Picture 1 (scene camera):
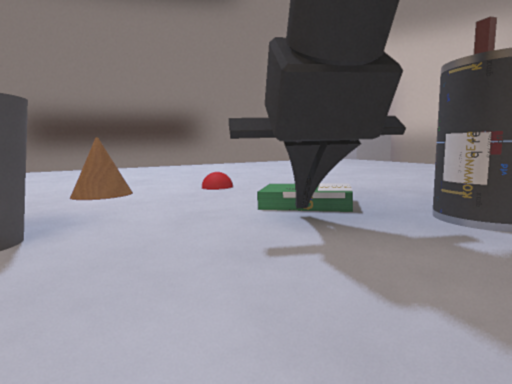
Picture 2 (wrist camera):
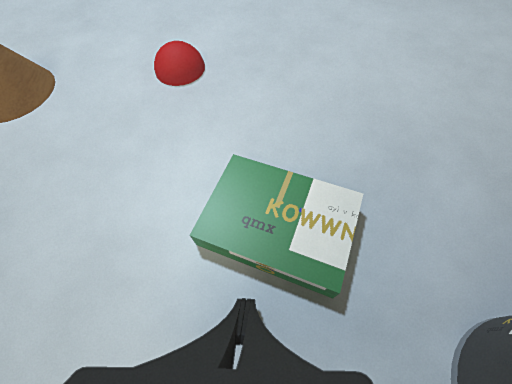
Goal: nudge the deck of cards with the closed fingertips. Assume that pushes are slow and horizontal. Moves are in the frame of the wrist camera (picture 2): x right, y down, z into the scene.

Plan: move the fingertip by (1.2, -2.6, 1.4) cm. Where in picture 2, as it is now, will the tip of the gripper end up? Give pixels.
(268, 245)

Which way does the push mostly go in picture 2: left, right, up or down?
up

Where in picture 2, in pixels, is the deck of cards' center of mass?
(278, 219)

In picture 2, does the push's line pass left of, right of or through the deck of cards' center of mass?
Through it

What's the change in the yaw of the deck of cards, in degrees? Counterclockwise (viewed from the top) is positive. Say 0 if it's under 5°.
0
